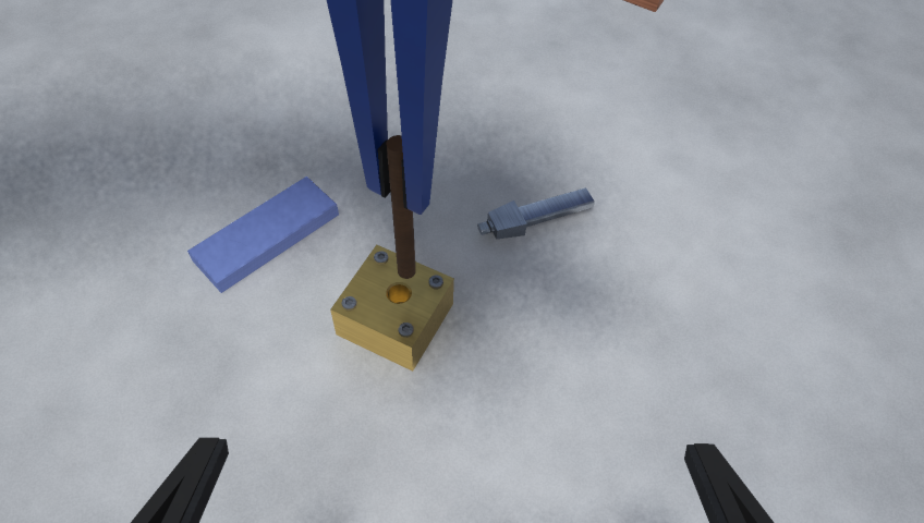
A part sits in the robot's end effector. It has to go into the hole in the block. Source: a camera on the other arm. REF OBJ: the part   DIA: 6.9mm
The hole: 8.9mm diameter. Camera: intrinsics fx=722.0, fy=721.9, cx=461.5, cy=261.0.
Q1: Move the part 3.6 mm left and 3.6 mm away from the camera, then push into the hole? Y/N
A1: Yes. It's already straight, so go ahead.
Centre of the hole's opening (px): (398, 292)
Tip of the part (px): (406, 271)
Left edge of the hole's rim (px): (387, 293)
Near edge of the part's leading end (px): (407, 278)
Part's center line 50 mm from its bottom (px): (400, 183)
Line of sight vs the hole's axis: 32°
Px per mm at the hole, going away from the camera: 2.1
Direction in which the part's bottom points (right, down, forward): [-0.02, 0.57, 0.82]
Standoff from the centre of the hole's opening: 20.6 mm
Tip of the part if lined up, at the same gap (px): (396, 264)
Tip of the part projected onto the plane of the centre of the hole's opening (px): (408, 299)
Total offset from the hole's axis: 5.1 mm
